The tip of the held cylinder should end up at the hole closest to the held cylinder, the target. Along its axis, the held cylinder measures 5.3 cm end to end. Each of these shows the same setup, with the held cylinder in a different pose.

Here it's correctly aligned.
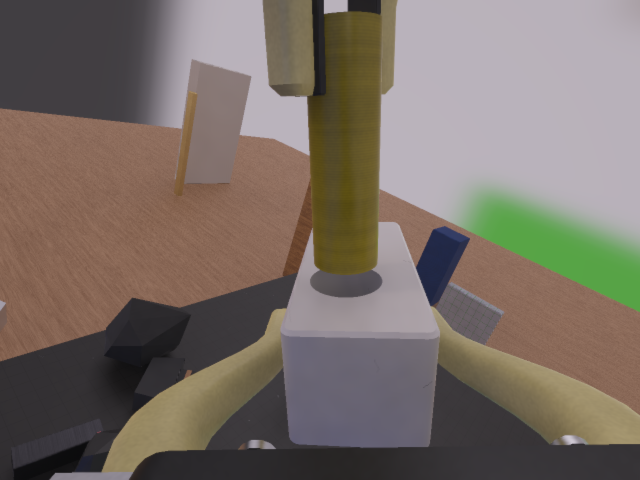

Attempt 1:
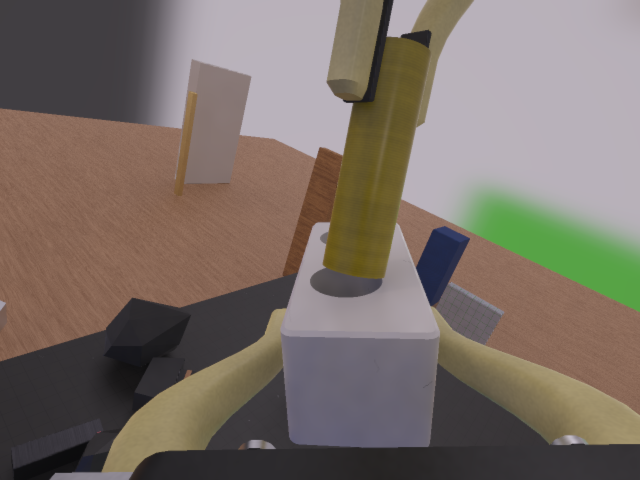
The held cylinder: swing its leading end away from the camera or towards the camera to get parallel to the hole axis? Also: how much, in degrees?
Away, 14°
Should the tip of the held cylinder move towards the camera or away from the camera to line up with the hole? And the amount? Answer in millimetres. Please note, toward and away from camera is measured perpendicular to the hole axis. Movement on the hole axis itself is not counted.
0 mm
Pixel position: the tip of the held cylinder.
(353, 269)
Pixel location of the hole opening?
(345, 279)

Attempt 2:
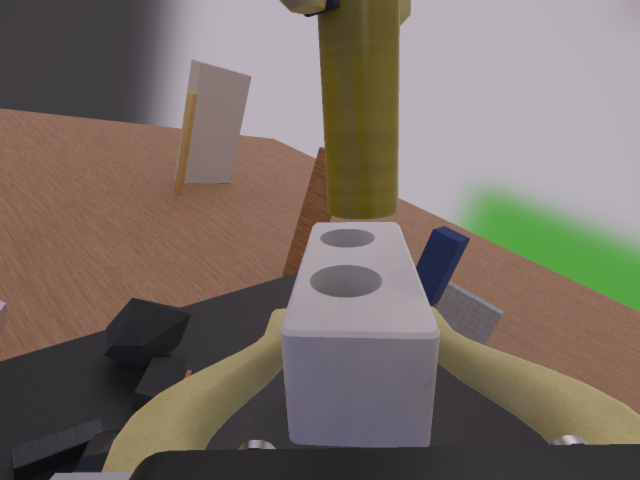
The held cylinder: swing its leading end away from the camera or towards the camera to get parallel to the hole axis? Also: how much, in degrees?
Away, 1°
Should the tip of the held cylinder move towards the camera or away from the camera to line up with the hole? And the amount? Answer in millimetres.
Away, 3 mm
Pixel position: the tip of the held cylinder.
(362, 209)
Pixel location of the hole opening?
(345, 279)

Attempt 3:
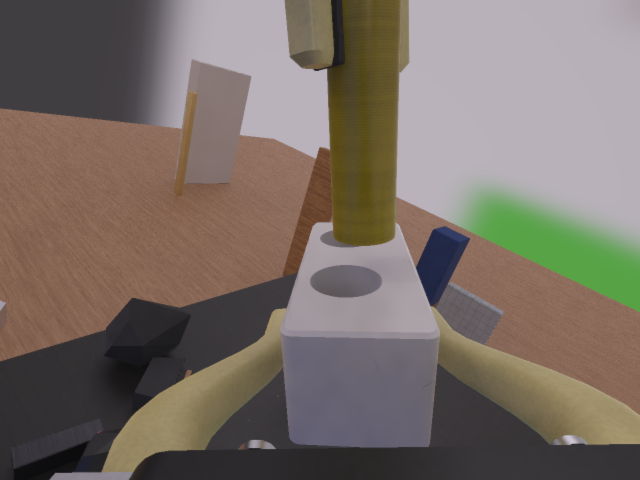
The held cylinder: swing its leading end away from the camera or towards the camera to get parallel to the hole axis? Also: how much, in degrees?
Towards, 1°
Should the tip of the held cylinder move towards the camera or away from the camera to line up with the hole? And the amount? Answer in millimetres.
Towards, 5 mm
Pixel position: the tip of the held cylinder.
(363, 234)
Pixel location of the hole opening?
(345, 279)

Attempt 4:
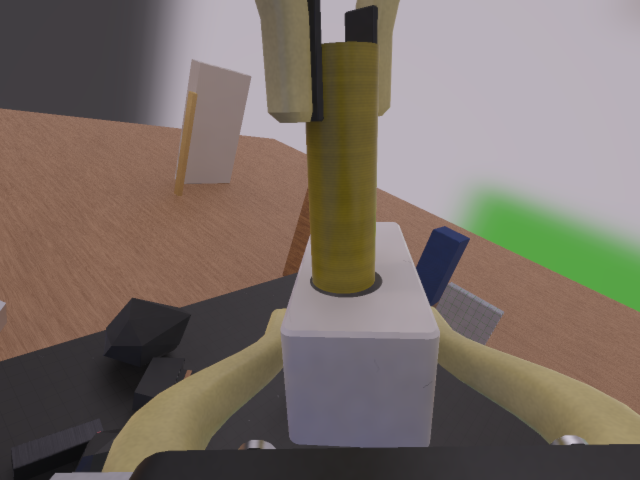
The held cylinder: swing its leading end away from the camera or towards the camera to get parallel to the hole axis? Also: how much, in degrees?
0°
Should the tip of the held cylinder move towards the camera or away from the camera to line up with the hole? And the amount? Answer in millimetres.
0 mm
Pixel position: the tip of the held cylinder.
(343, 278)
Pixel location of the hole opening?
(345, 279)

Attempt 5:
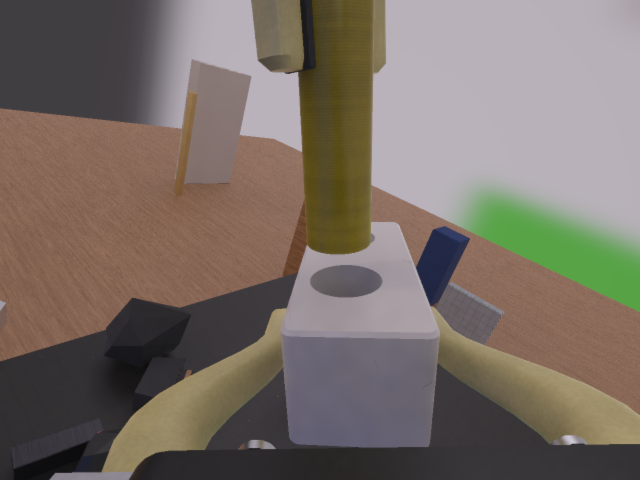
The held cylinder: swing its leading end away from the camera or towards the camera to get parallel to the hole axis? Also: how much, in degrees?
Towards, 1°
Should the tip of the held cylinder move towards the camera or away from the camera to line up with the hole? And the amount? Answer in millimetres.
Towards, 1 mm
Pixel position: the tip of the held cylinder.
(338, 241)
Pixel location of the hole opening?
(345, 279)

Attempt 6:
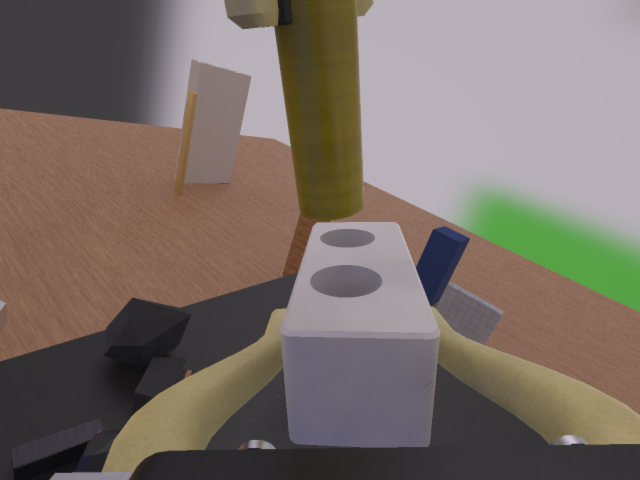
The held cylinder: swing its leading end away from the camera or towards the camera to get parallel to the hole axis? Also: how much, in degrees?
Towards, 11°
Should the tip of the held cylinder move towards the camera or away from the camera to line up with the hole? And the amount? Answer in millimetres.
Towards, 2 mm
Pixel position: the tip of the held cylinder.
(331, 205)
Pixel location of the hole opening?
(345, 279)

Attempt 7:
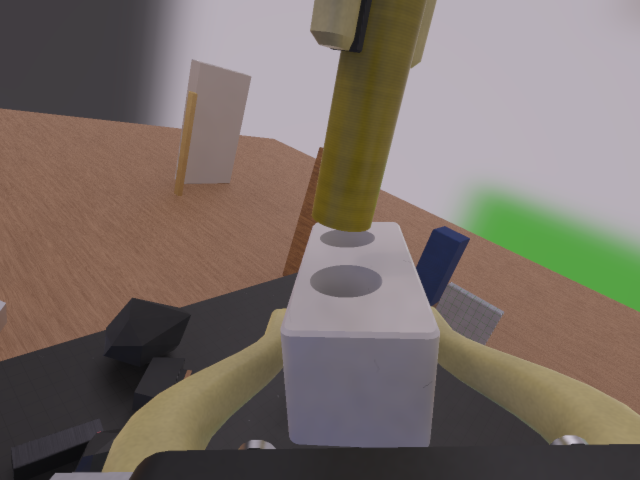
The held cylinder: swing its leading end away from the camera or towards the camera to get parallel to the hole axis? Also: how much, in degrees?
Towards, 3°
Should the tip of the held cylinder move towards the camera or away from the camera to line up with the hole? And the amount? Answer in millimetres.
Towards, 8 mm
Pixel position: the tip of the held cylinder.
(341, 219)
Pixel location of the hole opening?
(345, 279)
